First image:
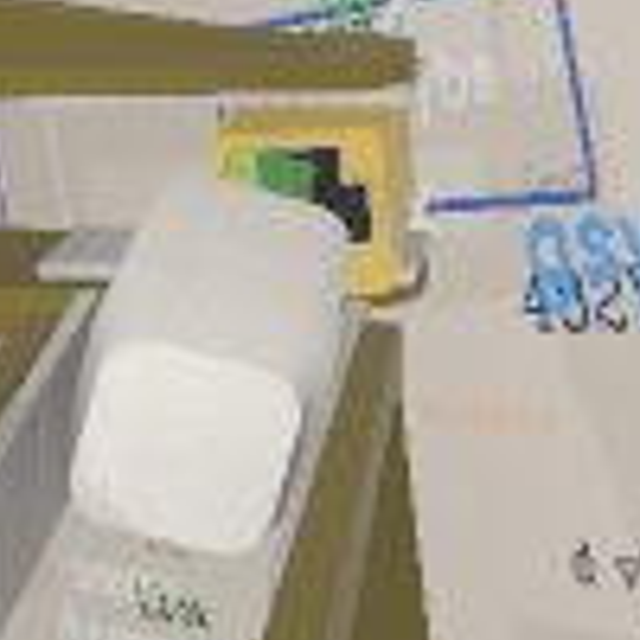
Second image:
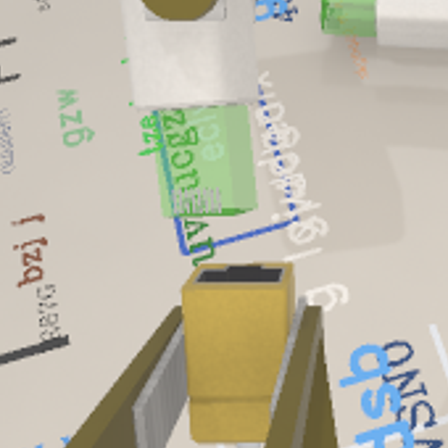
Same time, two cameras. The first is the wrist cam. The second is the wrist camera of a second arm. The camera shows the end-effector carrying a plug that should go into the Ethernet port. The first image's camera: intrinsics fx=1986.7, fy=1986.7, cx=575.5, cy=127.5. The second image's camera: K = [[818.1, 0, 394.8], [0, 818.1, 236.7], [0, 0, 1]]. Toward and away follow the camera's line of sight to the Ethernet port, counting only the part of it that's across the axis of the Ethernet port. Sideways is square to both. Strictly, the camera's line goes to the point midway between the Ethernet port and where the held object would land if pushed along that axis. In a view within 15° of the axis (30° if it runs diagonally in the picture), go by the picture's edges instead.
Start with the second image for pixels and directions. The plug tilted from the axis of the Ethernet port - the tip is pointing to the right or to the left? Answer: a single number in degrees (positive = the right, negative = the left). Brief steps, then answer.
Tip at x=211, y=213
20 mm back along its center line: x=195, y=70
If it were straight, that would be at x=203, y=70
The difference has a component of 8.2 px to the left
At about 7.47 px/mm, that's 8.2 / 7.47 = 1.1 mm
Its tail end leans asin(1.1 / 20) = 3° that way, so its tip points to the right
Answer: 3
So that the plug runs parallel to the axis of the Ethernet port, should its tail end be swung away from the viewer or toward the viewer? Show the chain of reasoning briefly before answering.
If it were straight, the plug would be seen about 78° from end-on
It's seen about 83° from end-on
Its tail end leans 83 - 78 = 5° away from the viewer, so its tip points toward the viewer
Answer: toward
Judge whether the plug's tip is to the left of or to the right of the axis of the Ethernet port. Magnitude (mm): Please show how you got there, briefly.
Tip at x=211, y=213, Ethernet port at x=240, y=275
Gap along the axis ≈ 9.9 mm
Pushed straight in, it lands at x=214, y=280
Its miss has a component of 26.0 px to the left
Scale that way ≈ 6.97 px/mm
Offset = 26.0 / 6.97 = 3.7 mm
Answer: 3.7 mm left
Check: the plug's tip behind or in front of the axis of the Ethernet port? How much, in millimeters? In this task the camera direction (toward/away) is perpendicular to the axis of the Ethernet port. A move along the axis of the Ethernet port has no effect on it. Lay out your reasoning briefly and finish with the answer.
The second image: tip at x=211, y=213, Ethernet port at x=240, y=275
The first image: tip at x=256, y=220, Ethernet port at x=303, y=215
Let g be the gap along the axis, d the offset away from the second image's camera, and s the offset to the right in the second image
s ≈ -3.7 mm
In the second image it looks 9.1 mm out along the axis: 0.96 g + 0.28 d = 9.1
In the first image it looks -3.3 mm across the axis (right is positive): 0.82 d + 0.57 s = -3.3
Solving: g = 9.9 mm, d = -1.5 mm
Answer: 1.5 mm in front
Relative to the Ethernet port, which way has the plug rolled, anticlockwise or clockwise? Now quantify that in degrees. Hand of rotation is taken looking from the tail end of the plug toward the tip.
21° clockwise
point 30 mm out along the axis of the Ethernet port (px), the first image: x=246, y=367
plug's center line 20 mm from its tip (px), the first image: x=230, y=303
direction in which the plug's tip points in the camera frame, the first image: [-0.07, -0.24, 0.97]
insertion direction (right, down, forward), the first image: [0.00, -0.31, 0.95]
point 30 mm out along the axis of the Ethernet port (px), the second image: x=230, y=68
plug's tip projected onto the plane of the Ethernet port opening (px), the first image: x=274, y=178
